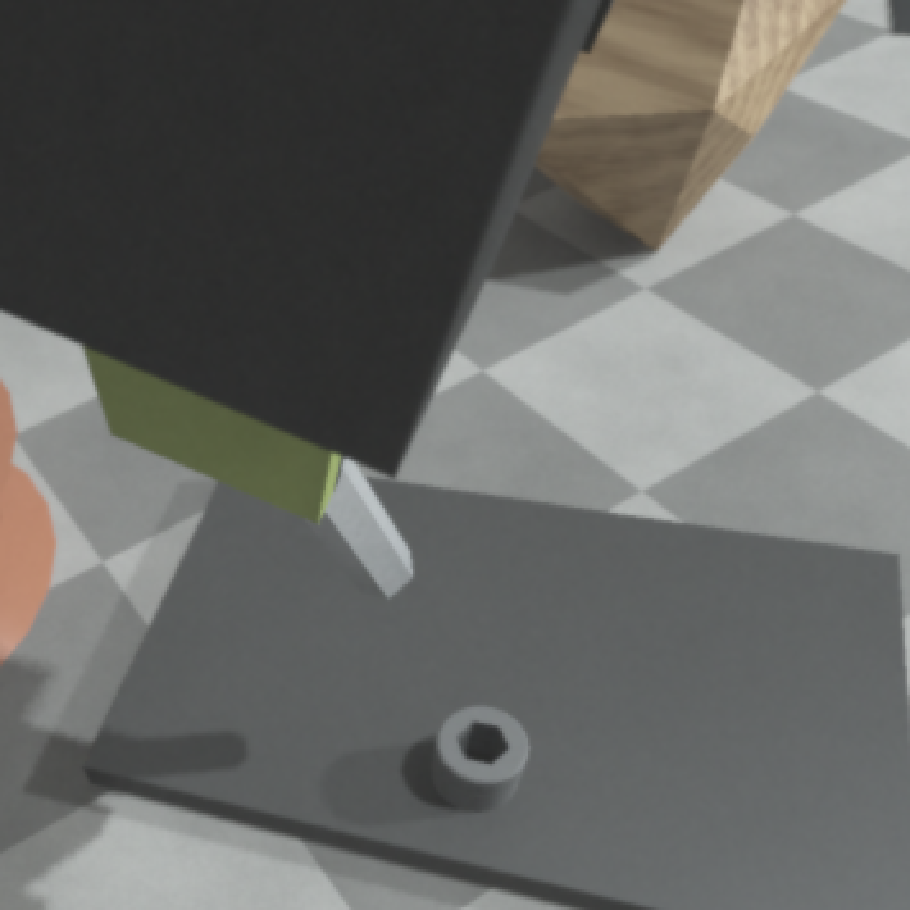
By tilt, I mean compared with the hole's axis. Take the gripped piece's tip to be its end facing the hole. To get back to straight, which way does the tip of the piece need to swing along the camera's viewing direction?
Toward the camera

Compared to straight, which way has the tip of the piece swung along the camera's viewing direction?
Away from the camera

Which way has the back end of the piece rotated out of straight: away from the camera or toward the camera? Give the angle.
Toward the camera, 13.4°

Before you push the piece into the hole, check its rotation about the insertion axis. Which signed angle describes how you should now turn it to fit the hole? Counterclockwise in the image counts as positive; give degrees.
+12.6°

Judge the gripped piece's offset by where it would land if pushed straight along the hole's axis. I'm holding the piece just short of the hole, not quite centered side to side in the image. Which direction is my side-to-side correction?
Rightward.

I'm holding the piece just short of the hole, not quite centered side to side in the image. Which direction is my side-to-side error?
Leftward.

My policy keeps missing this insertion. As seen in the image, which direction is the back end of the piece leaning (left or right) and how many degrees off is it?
Left, 19.9 degrees

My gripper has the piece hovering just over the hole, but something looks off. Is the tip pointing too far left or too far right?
Too far right.
